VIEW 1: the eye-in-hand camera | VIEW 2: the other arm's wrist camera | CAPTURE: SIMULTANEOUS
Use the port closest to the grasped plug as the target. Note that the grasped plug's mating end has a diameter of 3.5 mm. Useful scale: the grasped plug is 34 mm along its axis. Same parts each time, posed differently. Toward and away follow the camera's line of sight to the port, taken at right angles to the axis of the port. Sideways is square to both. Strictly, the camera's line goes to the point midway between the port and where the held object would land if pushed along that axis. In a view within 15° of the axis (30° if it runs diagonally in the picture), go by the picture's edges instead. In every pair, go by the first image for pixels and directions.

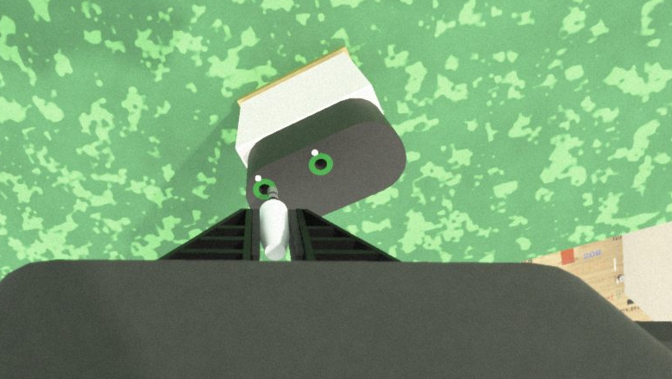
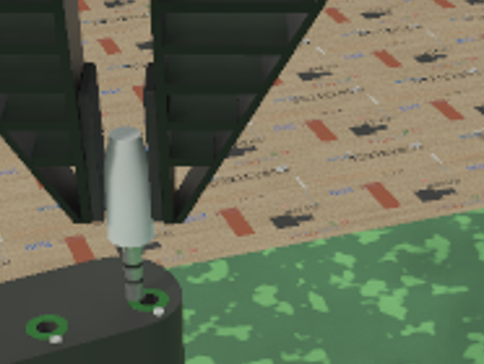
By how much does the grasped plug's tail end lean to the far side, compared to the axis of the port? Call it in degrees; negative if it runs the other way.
0.0

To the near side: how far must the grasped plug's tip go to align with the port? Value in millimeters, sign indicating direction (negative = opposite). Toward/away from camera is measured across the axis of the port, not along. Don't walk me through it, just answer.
0.3

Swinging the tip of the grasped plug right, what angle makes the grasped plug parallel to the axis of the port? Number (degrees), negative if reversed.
0.0

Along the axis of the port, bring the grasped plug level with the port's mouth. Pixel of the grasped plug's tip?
[272, 189]

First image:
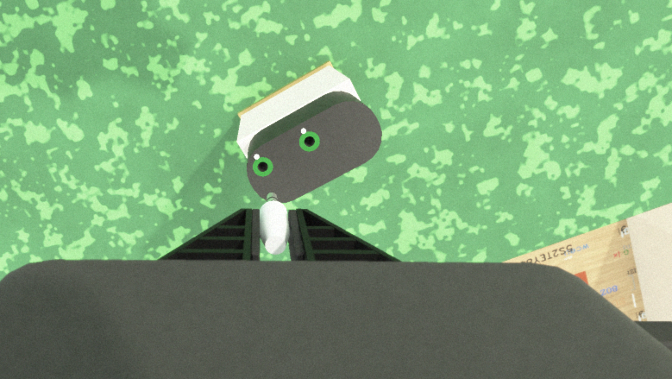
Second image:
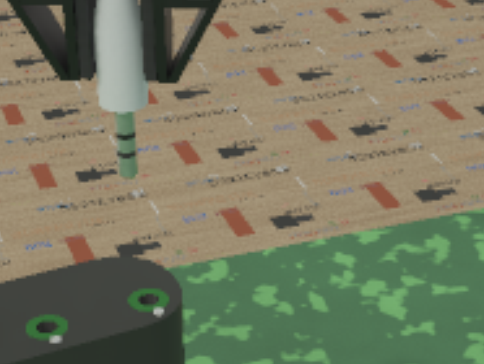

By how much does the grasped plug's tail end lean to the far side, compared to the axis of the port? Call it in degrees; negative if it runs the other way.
0.0

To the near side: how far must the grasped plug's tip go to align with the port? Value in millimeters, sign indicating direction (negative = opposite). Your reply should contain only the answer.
2.5

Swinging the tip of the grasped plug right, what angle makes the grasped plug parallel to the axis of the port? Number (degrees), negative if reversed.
0.0

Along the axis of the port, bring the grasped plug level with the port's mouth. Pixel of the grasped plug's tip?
[269, 172]

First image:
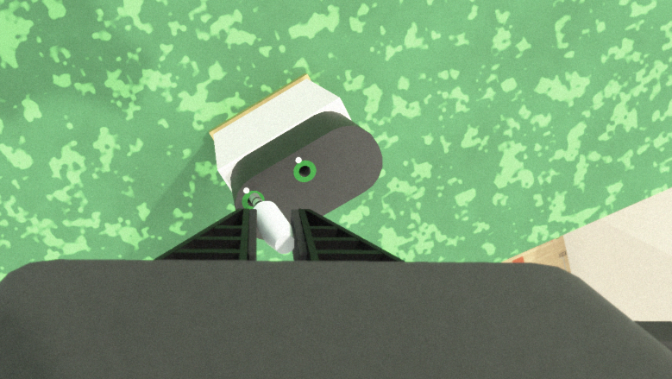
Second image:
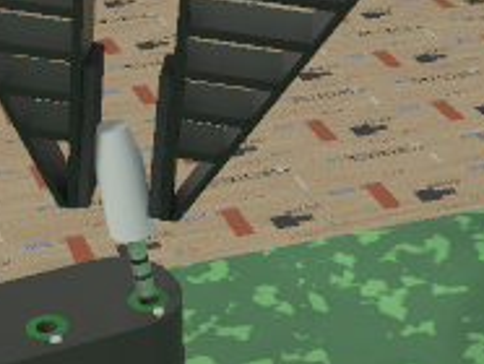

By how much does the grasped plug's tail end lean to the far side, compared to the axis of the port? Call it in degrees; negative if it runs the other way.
2.2

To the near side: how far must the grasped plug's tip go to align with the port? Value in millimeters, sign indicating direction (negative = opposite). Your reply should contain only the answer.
-2.8

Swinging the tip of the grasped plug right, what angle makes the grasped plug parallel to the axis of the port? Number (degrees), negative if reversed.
7.3

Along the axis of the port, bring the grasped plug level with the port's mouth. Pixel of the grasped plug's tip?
[252, 193]

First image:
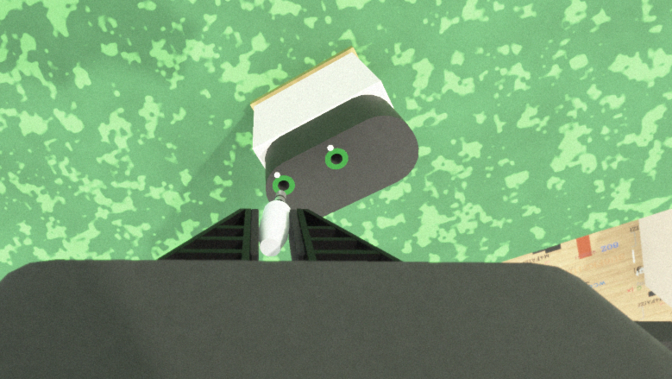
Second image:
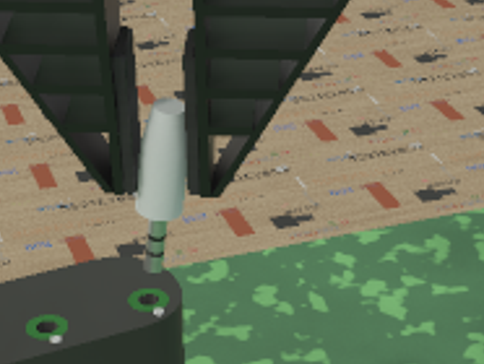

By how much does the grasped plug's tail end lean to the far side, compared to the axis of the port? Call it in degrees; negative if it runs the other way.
-4.5

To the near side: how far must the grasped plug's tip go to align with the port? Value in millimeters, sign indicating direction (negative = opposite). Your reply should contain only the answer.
-0.3

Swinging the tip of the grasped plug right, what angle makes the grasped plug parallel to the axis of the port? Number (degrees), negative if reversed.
-7.0

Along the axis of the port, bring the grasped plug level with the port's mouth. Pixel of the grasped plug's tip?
[280, 184]

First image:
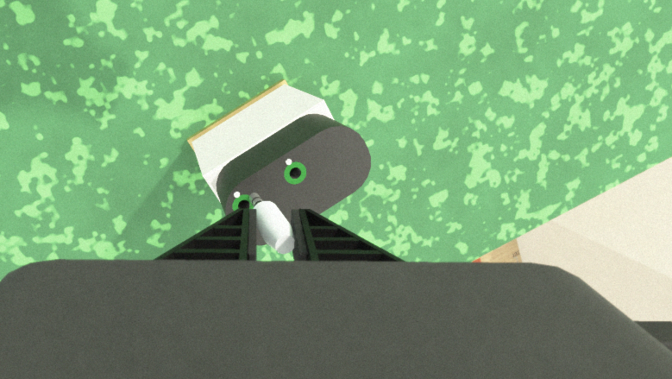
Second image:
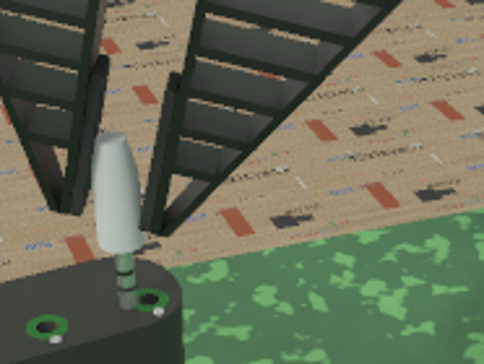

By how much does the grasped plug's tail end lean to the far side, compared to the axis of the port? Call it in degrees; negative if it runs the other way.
3.0

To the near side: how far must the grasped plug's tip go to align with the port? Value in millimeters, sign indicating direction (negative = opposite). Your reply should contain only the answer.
-1.1

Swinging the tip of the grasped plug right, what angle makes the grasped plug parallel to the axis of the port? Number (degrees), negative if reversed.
1.4

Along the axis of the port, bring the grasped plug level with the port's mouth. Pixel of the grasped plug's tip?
[253, 196]
